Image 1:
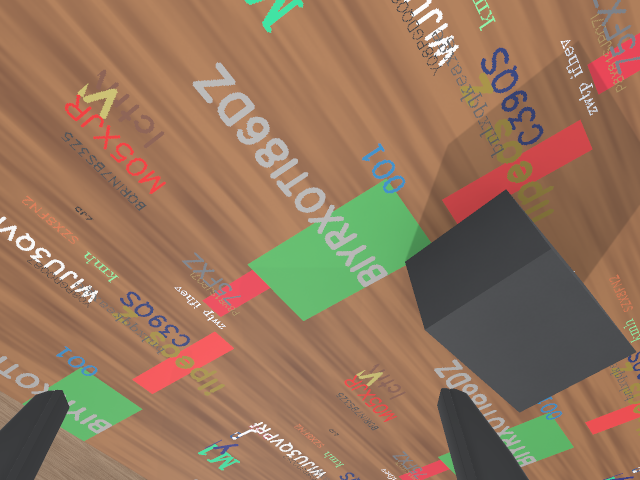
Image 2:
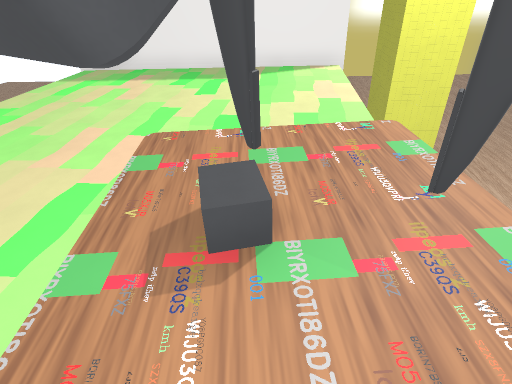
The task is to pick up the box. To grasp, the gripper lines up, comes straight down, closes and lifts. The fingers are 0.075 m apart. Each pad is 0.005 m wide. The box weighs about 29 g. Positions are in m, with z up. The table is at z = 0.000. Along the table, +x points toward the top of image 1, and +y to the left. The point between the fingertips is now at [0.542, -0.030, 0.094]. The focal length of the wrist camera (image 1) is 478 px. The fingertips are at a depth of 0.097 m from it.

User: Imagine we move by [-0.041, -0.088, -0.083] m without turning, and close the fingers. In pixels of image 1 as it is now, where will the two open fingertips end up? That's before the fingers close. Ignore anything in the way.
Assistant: [409, 289] and [595, 289]

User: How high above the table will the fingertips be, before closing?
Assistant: 0.011 m

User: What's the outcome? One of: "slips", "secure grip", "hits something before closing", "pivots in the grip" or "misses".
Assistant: secure grip
